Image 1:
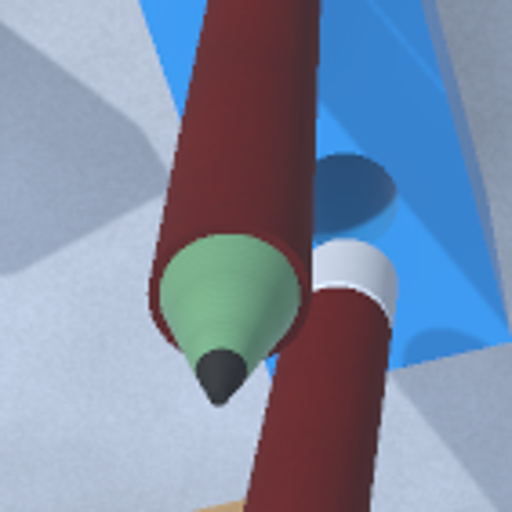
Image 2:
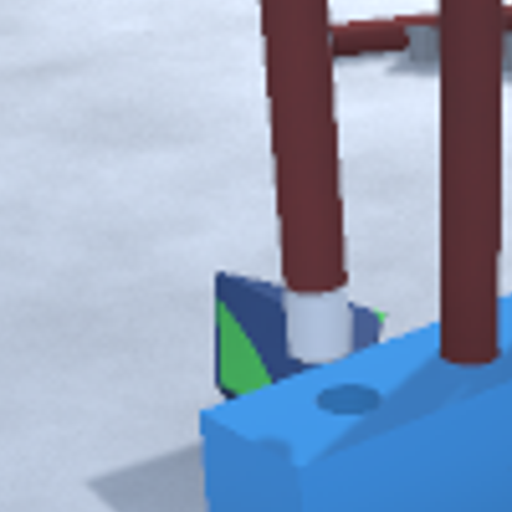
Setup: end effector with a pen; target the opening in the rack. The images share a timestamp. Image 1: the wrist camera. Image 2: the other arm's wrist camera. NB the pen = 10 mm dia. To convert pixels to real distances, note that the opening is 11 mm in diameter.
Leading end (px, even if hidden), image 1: (347, 280)
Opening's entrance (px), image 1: (343, 202)
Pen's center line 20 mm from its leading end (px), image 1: (330, 373)
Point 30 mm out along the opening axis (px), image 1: (344, 331)
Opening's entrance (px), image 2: (348, 399)
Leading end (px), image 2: (320, 355)
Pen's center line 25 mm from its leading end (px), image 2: (309, 200)
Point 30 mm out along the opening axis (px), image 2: (342, 223)
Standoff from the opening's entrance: 9 mm
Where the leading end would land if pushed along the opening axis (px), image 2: (323, 406)
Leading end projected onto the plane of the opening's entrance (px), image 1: (347, 243)
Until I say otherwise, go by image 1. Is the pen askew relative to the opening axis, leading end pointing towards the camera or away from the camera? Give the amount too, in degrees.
0°
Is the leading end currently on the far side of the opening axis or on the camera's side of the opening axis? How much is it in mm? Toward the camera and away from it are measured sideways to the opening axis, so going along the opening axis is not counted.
5 mm to the far side
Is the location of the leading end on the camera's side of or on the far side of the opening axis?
Far side
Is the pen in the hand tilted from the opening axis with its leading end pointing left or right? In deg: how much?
5° right
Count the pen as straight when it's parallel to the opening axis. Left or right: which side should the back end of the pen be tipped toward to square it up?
Right
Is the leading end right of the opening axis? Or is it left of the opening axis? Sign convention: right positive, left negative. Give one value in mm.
0
